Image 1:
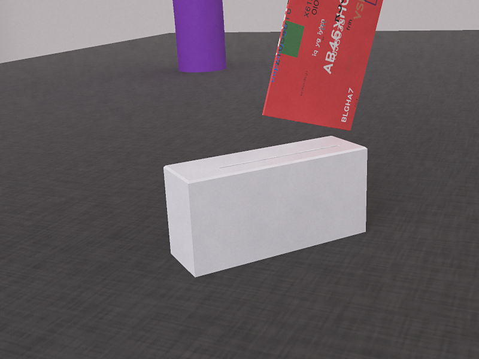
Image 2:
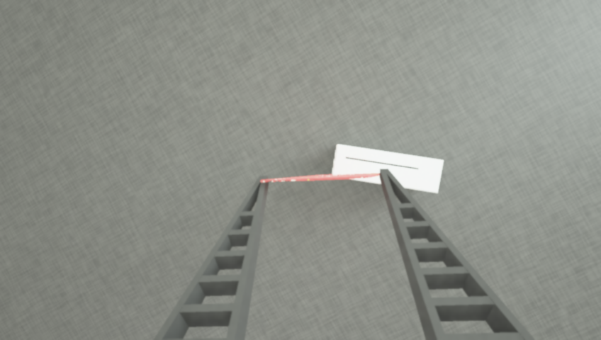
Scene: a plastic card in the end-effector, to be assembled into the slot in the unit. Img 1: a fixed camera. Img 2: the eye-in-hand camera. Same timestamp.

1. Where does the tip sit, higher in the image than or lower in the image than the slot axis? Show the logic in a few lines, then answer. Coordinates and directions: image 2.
Tip at [353, 174], slot at [381, 163]
Gap along the axis ≈ 8.1 mm
Pushed straight in, it lands at [352, 173]
Its miss has a component of 10.6 px toward the bottom of the picture
Scale that way ≈ 1.32 px/mm
Offset = 10.6 / 1.32 = 8.0 mm
So: lower

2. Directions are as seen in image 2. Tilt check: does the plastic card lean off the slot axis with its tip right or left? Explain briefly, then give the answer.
Tip at [353, 174]
50 mm back along its center line: [333, 176]
If it were straight, that would be at [359, 180]
The difference has a component of 26.2 px left
At about 1.76 px/mm, that's 26.2 / 1.76 = 14.9 mm
Its back end leans asin(14.9 / 50) = 17° that way, so its tip points right
So: right

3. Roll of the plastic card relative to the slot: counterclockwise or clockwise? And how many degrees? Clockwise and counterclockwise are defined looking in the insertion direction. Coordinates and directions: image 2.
counterclockwise, 12°

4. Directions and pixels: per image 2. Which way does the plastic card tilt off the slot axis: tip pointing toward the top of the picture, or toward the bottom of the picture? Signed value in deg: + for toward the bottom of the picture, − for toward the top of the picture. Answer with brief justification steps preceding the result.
Tip at [353, 174]
50 mm back along its center line: [333, 176]
If it were straight, that would be at [359, 180]
The difference has a component of 2.9 px toward the top of the picture
At about 1.74 px/mm, that's 2.9 / 1.74 = 1.7 mm
Its back end leans asin(1.7 / 50) = 2° that way, so its tip points toward the bottom of the picture
So: +2

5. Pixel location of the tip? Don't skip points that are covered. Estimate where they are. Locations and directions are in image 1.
[309, 123]

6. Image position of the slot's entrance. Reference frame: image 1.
[281, 155]

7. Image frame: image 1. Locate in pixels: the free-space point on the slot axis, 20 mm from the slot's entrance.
[280, 105]

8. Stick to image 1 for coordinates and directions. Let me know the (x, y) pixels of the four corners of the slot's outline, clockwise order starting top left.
[221, 166], [335, 145], [337, 145], [223, 167]

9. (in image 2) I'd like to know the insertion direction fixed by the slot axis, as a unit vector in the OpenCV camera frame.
[0.10, -0.05, 0.99]

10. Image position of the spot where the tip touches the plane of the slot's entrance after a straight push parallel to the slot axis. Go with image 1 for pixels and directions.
[309, 142]

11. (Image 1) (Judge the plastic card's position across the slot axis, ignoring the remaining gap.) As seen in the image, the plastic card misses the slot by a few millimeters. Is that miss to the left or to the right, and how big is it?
To the right, 11.3 mm

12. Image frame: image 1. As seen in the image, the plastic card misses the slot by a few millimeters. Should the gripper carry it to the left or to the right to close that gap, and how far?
To the left, 11.3 mm

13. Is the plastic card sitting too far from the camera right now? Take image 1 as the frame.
Yes
